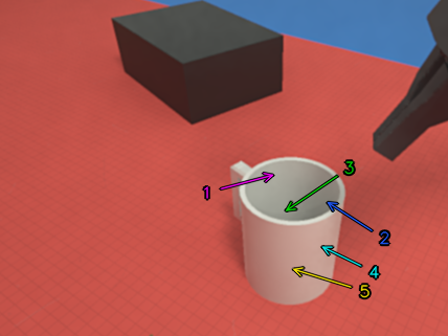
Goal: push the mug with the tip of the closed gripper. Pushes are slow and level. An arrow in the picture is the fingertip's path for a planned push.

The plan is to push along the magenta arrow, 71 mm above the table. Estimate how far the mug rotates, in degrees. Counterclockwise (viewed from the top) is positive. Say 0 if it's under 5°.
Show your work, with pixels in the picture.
The push goes from [220, 188] to [272, 175].
In the picture, it goes mostly right.
The center of mass is at [285, 232]. Projected to the push's height, it's at [285, 202].
The push's line passes above the center of mass.
Pushing right, above the center of mass, turns it clockwise.
Answer: -33
